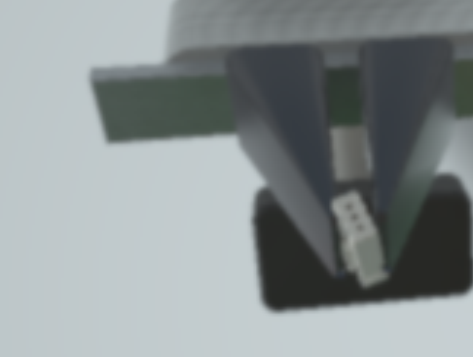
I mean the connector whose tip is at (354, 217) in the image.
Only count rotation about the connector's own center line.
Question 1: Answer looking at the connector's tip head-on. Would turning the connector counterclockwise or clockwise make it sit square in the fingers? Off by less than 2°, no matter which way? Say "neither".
Clockwise
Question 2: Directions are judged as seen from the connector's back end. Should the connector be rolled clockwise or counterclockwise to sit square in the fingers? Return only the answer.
Counterclockwise
